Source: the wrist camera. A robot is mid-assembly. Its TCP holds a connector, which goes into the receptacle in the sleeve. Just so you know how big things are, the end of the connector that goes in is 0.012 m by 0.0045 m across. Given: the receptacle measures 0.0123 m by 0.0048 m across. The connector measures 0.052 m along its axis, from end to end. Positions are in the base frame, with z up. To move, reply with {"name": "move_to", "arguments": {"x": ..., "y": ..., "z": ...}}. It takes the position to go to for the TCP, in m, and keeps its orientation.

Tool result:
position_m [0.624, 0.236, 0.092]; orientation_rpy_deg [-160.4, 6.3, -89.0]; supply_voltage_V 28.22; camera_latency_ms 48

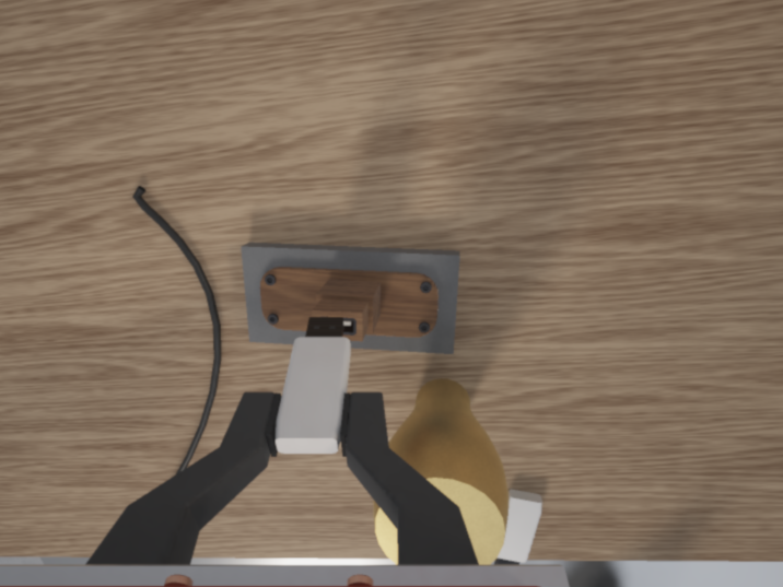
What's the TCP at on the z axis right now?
0.092
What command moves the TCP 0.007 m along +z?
{"name": "move_to", "arguments": {"x": 0.624, "y": 0.236, "z": 0.099}}
